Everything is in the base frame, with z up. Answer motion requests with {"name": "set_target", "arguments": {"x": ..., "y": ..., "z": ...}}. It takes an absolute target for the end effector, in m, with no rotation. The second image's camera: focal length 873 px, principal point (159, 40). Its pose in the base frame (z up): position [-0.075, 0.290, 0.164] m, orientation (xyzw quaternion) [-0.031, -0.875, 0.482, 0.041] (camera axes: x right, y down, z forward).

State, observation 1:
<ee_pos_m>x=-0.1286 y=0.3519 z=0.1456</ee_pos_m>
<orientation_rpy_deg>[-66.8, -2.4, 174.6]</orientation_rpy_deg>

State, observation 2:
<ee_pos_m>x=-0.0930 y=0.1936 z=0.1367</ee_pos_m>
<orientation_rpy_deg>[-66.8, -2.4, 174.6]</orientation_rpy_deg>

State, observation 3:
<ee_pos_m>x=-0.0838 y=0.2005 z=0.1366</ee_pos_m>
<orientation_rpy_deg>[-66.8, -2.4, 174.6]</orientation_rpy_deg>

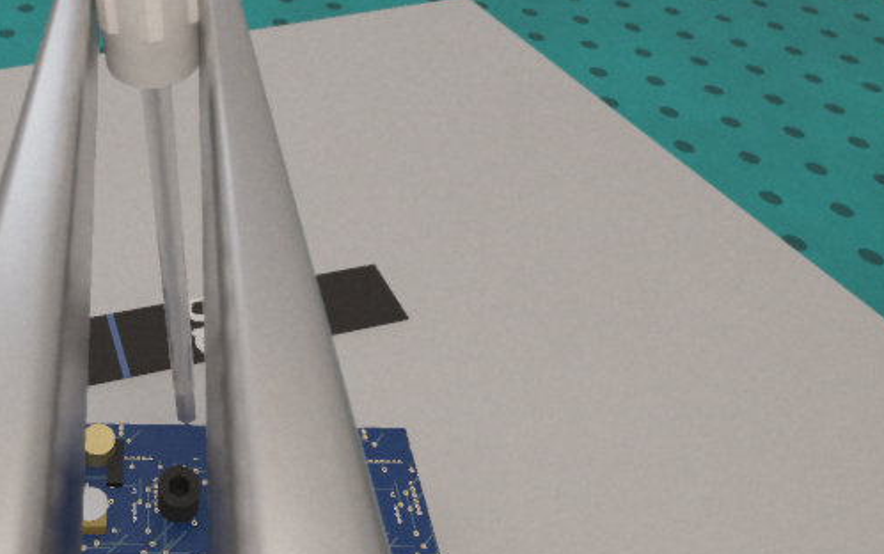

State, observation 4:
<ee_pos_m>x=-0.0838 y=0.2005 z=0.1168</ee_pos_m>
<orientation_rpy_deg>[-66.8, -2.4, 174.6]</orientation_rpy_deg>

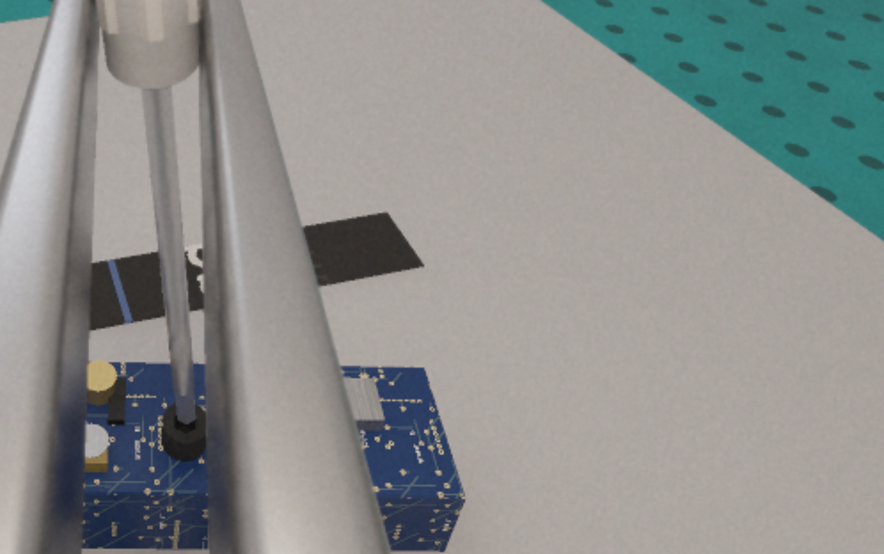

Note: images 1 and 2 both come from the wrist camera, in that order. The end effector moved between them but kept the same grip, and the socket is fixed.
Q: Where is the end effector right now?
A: x=-0.0838 y=0.2005 z=0.1168
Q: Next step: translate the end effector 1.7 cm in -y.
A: {"name": "set_target", "arguments": {"x": -0.0838, "y": 0.1835, "z": 0.1168}}
